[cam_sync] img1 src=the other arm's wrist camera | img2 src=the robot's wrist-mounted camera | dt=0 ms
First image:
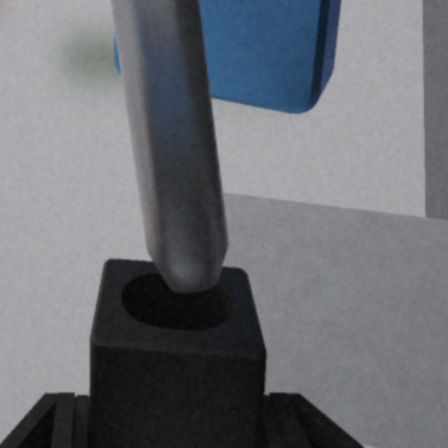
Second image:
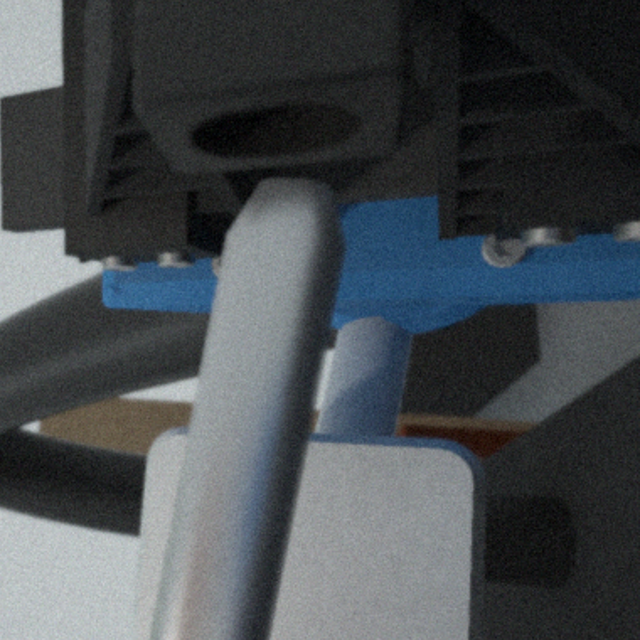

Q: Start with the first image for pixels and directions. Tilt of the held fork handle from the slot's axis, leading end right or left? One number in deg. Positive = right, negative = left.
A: +9
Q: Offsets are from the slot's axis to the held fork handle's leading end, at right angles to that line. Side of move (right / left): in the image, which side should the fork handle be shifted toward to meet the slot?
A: Left
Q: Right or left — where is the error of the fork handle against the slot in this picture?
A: Right
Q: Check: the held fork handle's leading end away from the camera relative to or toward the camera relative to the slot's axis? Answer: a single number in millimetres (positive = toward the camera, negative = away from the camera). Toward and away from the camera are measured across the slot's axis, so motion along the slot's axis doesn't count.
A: +1.6
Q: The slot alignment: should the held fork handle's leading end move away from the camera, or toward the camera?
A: away
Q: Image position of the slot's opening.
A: (175, 299)
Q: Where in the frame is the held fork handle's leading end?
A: (192, 281)
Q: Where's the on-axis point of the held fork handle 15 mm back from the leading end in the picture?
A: (173, 138)
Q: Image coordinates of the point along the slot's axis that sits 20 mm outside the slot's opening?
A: (182, 114)
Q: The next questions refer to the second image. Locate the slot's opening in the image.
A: (272, 133)
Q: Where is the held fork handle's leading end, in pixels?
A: (296, 186)
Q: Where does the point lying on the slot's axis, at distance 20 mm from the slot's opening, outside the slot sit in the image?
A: (264, 421)
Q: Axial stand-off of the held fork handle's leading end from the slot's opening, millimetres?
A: 3.3 mm
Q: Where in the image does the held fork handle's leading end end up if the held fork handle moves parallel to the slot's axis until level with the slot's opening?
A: (297, 140)
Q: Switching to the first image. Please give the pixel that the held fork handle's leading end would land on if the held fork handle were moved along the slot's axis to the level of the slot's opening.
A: (191, 311)
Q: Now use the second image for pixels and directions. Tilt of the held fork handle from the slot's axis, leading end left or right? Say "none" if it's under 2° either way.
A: right
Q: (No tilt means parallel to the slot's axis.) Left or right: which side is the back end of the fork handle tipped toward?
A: Left
